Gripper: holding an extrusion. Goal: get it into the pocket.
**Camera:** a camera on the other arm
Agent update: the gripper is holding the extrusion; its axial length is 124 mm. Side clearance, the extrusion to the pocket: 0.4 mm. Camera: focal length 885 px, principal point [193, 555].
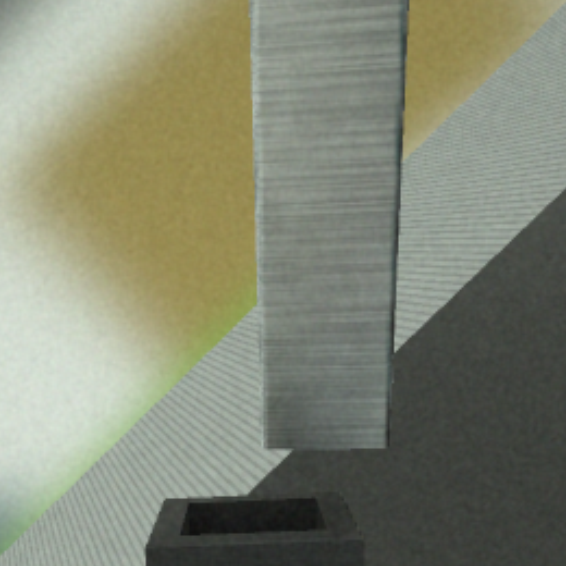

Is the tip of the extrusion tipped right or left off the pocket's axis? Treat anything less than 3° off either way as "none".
none
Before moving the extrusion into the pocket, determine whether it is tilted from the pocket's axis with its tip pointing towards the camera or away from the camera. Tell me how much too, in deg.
Away, 11°
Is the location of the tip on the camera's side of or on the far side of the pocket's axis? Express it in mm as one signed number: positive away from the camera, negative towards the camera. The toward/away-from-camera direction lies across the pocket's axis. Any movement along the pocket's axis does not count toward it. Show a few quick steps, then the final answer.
Tip at [324, 427], pocket at [252, 515]
Gap along the axis ≈ 10.5 mm
Pushed straight in, it lands at [325, 489]
Its miss has a component of 23.3 px away from the camera
Scale that way ≈ 1.38 px/mm
Offset = 23.3 / 1.38 = 16.9 mm
=> 16.9
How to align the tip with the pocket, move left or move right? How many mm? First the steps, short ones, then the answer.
Tip at [324, 427], pocket at [252, 515]
Gap along the axis ≈ 10.5 mm
Pushed straight in, it lands at [325, 489]
Its miss has a component of 73.7 px right
Scale that way ≈ 6.26 px/mm
Offset = 73.7 / 6.26 = 11.8 mm
=> Left, 11.8 mm
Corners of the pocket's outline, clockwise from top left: [188, 503], [315, 497], [327, 529], [179, 535]
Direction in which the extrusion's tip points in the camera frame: [0.06, 0.89, 0.46]
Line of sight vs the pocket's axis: 76°
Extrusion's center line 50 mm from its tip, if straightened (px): [319, 95]
